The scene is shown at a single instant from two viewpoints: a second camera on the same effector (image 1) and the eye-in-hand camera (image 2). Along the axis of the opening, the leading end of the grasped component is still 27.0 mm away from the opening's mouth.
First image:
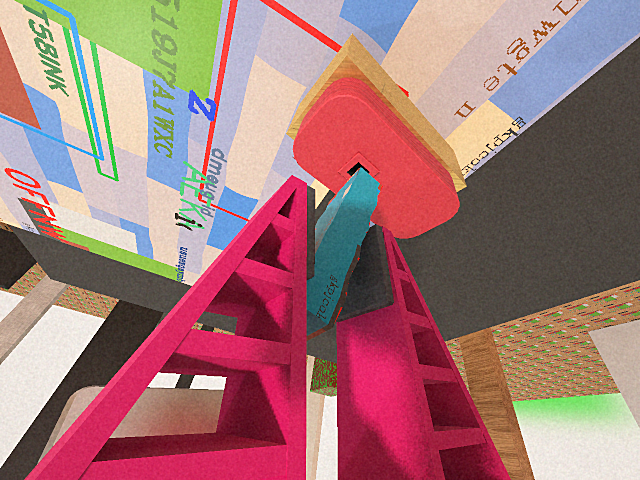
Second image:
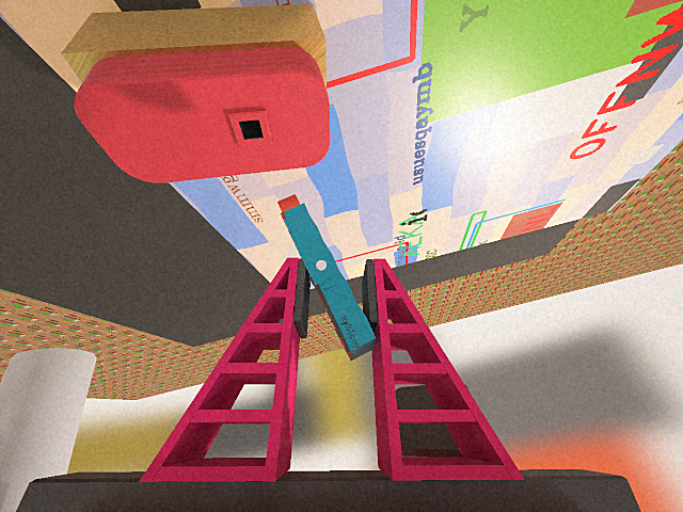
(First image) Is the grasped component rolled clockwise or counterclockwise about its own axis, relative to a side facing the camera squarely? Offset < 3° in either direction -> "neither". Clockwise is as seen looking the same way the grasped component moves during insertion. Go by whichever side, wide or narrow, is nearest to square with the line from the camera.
clockwise
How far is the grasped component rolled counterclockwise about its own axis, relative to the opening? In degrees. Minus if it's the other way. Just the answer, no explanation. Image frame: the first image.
7
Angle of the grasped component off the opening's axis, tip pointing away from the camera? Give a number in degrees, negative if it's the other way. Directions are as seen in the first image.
11
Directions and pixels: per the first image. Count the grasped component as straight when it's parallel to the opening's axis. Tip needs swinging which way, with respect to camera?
Toward the camera.
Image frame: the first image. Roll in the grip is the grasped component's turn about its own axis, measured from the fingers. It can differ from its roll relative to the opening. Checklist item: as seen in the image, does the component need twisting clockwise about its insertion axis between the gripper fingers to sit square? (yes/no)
Yes
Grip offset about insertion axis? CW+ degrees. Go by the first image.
-7°
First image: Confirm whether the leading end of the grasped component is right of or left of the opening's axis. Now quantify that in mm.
right, 1.2 mm
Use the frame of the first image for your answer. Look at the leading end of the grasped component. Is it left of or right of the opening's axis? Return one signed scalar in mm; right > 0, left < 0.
1.2
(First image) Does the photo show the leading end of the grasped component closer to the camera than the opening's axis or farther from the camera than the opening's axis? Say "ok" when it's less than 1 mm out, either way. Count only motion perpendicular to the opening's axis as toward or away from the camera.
closer
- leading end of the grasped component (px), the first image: (360, 181)
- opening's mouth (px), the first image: (358, 172)
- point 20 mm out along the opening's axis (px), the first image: (355, 202)
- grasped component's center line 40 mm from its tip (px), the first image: (320, 263)
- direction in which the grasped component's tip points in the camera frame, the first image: [0.33, -0.60, 0.73]
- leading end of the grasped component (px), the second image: (288, 203)
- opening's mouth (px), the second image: (251, 130)
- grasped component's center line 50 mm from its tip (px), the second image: (352, 330)
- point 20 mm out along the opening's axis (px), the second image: (252, 166)
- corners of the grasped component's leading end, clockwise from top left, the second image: (276, 201), (294, 193), (299, 206), (282, 213)
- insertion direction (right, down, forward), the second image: [-0.19, -0.83, 0.52]
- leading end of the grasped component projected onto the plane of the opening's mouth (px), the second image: (282, 154)
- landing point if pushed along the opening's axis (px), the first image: (363, 139)
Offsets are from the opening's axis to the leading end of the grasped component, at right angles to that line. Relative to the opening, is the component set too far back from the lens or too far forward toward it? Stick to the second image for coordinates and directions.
Too far back from the lens, 10.6 mm.
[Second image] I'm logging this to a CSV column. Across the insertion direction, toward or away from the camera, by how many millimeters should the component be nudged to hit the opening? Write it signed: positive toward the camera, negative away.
10.6
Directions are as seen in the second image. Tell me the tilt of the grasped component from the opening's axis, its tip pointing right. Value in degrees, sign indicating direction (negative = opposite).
-15
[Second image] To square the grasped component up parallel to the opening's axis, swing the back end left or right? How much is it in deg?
left, 15°
